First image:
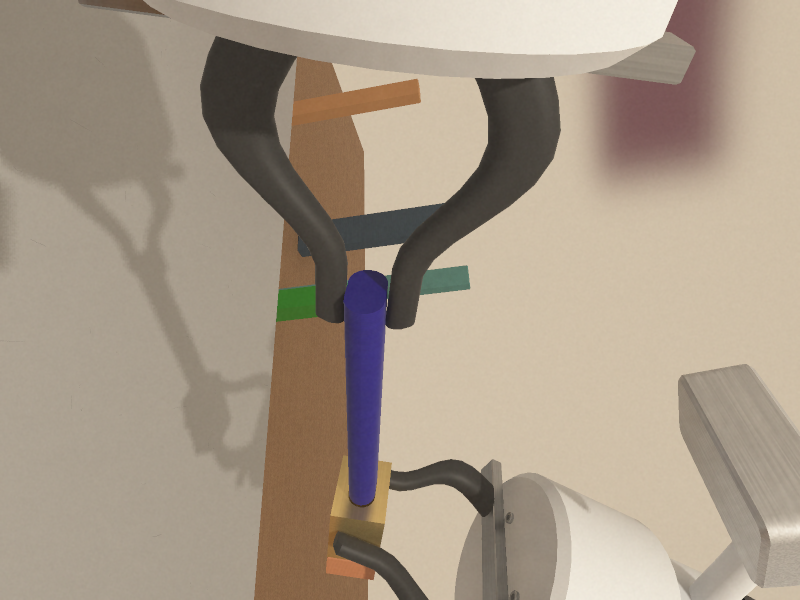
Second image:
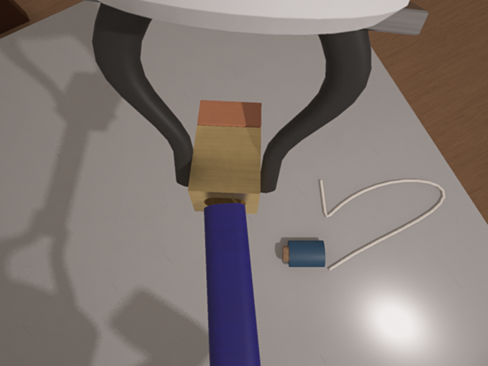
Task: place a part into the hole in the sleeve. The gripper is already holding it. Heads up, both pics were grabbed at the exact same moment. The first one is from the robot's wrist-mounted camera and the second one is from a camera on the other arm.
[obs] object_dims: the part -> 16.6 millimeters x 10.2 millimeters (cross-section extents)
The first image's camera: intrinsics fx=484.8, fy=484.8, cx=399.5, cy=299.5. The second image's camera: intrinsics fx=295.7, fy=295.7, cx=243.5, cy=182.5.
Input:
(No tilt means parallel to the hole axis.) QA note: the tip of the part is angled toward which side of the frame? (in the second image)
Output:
Left

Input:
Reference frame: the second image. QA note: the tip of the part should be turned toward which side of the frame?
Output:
Right

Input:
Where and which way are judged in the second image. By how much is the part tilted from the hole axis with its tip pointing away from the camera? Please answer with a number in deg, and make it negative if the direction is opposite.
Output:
-3

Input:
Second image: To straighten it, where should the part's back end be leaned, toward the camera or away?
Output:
It should be leaned toward the camera.
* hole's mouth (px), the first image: [362, 487]
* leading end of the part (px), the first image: [363, 484]
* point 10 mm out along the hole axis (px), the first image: [365, 472]
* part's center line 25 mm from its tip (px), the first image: [363, 451]
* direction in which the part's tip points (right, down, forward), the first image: [-0.06, 0.73, 0.68]
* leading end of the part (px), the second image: [224, 208]
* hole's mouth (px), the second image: [224, 203]
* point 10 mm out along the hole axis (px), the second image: [223, 227]
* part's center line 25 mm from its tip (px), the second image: [228, 272]
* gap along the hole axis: 0.2 cm
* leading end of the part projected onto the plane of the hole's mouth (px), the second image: [224, 203]
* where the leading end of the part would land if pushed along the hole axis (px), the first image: [362, 487]

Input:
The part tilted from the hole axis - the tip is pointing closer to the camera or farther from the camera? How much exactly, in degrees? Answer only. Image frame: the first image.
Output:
7 degrees farther

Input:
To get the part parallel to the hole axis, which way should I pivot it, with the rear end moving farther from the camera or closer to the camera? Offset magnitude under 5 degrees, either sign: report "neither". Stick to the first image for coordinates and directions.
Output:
farther
